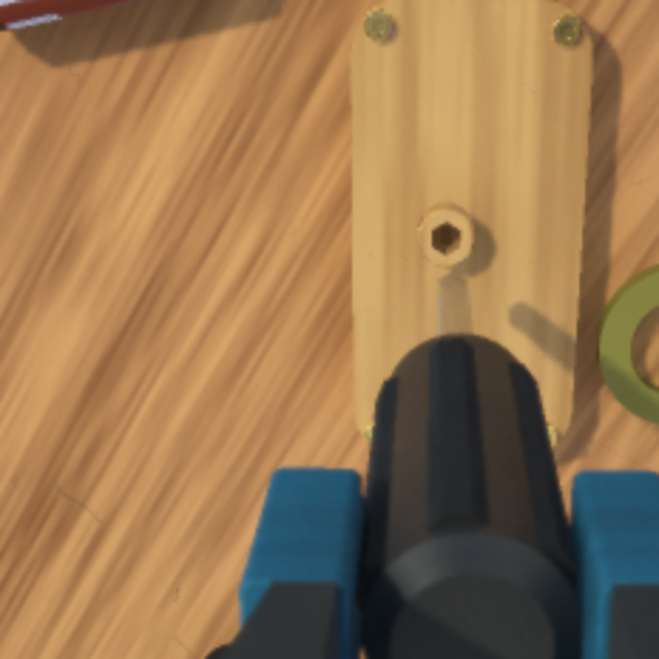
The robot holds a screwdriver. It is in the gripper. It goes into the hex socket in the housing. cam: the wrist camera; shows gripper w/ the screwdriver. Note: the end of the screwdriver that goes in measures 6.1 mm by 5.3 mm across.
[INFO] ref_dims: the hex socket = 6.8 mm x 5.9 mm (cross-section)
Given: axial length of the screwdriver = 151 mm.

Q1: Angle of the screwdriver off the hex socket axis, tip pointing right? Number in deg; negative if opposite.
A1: 0
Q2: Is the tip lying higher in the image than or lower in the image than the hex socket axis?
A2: lower
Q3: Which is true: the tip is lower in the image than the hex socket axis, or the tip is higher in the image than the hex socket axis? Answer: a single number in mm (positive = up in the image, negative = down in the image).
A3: -6.2
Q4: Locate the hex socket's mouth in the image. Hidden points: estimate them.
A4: [446, 238]
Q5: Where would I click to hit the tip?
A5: [453, 286]
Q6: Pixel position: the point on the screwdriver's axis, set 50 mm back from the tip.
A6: [456, 359]
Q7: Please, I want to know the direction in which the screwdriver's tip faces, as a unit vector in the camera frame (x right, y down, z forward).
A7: [-0.02, -0.42, 0.91]
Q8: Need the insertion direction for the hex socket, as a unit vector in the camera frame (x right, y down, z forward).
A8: [-0.02, -0.42, 0.91]
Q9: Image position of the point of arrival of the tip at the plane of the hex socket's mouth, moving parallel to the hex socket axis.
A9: [452, 269]
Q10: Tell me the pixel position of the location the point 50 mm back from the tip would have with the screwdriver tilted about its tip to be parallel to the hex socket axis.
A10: [456, 359]
